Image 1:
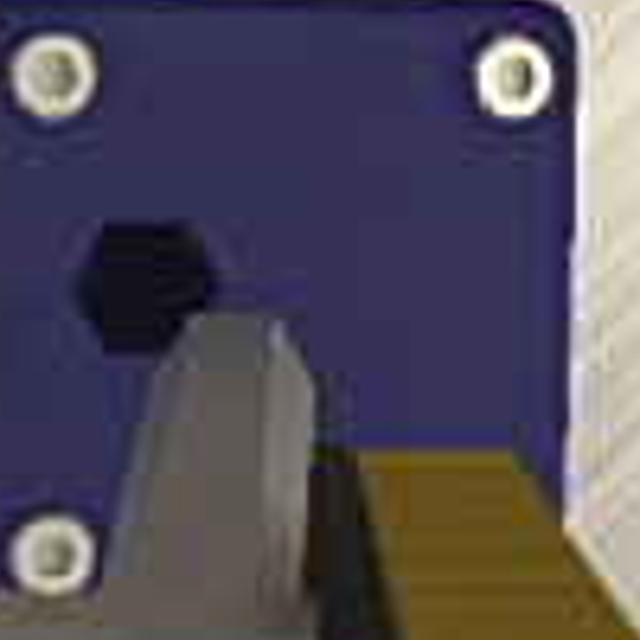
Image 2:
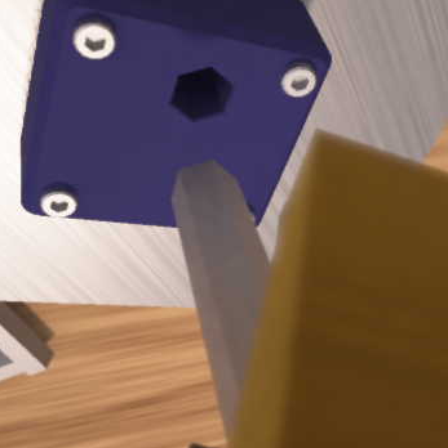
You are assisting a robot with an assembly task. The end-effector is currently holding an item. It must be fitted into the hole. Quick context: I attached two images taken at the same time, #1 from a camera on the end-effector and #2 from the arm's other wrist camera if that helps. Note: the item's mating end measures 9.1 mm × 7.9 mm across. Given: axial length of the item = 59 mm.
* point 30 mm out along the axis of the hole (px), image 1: (236, 351)
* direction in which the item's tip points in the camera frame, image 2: [-0.28, -0.51, 0.81]
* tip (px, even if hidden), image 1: (232, 378)

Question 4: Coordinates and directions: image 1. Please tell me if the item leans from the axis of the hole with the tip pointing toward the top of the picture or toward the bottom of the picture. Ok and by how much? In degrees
5° up
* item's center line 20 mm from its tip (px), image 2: (229, 269)

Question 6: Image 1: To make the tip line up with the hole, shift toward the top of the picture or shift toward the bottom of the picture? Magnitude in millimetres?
2.9 mm up
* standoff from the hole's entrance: 20.4 mm
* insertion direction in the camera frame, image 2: [-0.28, -0.69, 0.67]
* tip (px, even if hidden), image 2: (203, 187)
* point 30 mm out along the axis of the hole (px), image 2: (242, 229)

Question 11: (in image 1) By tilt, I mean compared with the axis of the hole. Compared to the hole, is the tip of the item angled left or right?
Right.

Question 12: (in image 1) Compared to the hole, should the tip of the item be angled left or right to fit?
Left.

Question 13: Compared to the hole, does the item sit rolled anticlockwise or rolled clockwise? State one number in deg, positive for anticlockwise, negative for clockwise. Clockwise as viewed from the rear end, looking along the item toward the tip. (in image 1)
0
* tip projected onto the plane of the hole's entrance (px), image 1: (171, 331)
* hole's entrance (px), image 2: (202, 94)
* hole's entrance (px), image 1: (145, 286)
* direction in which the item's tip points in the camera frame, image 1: [0.12, -0.26, 0.96]
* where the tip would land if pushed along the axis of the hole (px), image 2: (180, 100)

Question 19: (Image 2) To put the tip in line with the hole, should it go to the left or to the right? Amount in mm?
3.4 mm right

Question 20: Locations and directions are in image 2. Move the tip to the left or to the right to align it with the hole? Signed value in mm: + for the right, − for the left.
+3.4
